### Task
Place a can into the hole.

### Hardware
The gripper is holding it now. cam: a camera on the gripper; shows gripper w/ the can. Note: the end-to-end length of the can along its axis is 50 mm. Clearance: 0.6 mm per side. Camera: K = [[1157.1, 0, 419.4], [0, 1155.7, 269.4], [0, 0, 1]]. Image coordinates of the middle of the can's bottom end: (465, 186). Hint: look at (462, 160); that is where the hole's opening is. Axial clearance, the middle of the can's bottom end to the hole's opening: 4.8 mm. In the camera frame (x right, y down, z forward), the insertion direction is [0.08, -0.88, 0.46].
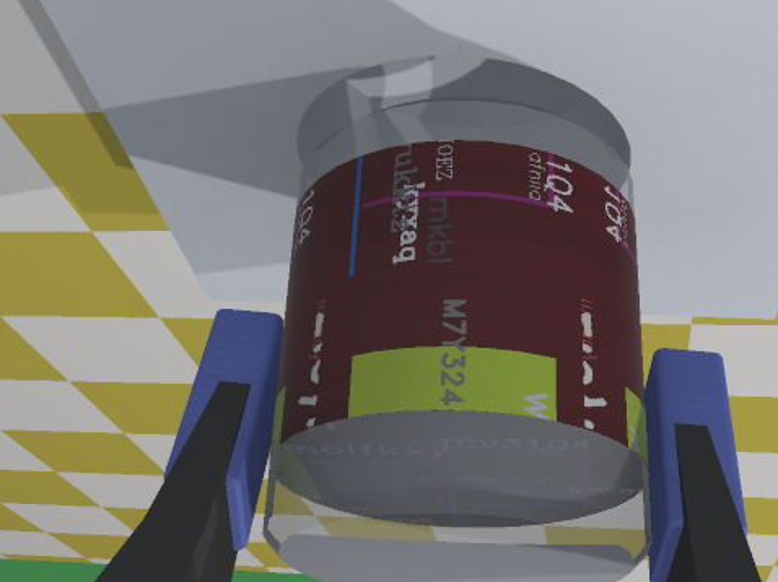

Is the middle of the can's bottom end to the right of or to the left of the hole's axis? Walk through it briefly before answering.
Leading end at (465, 186), hole at (462, 160)
Gap along the axis ≈ 4.8 mm
Pushed straight in, it lands at (467, 156)
Its miss has a component of 5.2 px to the right
Scale that way ≈ 7.33 px/mm
Offset = 5.2 / 7.33 = 0.7 mm
Answer: Right
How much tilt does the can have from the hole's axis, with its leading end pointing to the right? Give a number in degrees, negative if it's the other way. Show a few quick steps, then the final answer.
Leading end at (465, 186)
50 mm back along its center line: (455, 558)
If it were straight, that would be at (436, 557)
The difference has a component of 19.0 px to the right
At about 8.77 px/mm, that's 19.0 / 8.77 = 2.2 mm
Its tail end leans asin(2.2 / 50) = 3° that way, so its leading end points to the left
Answer: -3
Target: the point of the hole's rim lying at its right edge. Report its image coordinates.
(628, 173)
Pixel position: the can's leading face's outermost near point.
(472, 97)
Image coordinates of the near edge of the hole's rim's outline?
(469, 56)
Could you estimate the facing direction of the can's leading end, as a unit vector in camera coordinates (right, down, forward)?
[0.04, -0.88, 0.46]
